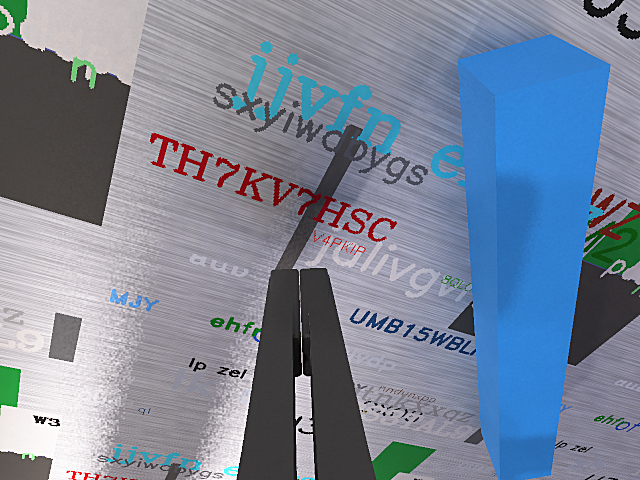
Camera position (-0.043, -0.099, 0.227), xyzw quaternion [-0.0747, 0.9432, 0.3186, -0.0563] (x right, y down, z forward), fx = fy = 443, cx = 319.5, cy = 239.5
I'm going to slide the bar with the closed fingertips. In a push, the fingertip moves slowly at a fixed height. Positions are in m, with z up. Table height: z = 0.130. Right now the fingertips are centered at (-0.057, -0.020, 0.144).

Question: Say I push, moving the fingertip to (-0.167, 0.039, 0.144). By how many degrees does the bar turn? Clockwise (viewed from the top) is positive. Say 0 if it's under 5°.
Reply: -18
